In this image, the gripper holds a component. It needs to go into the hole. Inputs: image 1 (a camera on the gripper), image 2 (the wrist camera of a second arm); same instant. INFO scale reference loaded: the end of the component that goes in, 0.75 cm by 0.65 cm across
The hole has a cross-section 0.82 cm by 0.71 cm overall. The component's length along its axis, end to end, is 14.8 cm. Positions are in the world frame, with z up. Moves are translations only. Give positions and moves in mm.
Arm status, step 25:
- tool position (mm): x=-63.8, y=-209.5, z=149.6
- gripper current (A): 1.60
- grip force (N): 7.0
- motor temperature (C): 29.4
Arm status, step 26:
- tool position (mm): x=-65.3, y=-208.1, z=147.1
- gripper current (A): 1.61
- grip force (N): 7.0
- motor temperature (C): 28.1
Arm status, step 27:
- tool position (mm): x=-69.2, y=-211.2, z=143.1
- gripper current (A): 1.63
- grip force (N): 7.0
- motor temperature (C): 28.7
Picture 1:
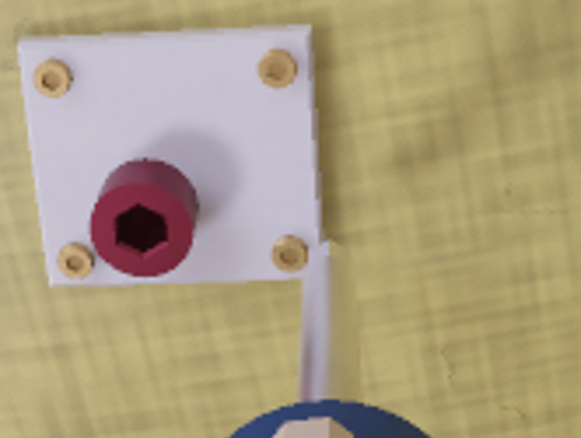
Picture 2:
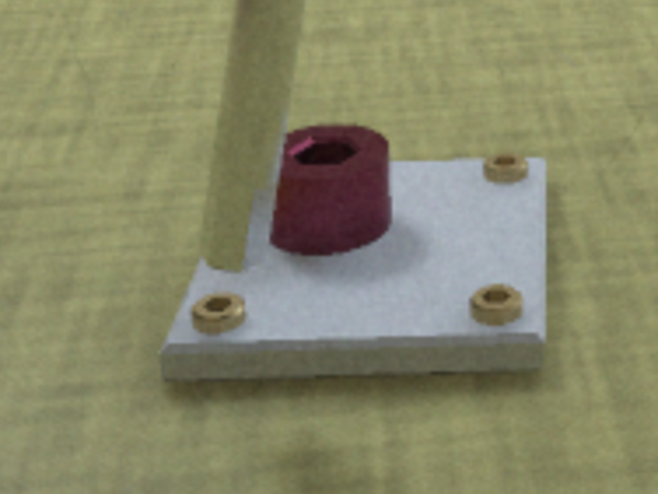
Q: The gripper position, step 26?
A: x=-65.3, y=-208.1, z=147.1
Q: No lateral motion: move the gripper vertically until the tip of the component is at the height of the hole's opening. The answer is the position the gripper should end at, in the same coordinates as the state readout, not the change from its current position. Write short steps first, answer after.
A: Now at x=-69.2, y=-211.2, z=143.1
Move by x=0.0, y=0.0, z=-0.7
x: -69.2 + 0.0 = -69.2
y: -211.2 + 0.0 = -211.2
z: 143.1 - 0.7 = 142.4
So: x=-69.2, y=-211.2, z=142.4
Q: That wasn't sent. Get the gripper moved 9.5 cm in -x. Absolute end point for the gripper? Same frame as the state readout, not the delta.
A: x=-164.2, y=-211.2, z=143.1
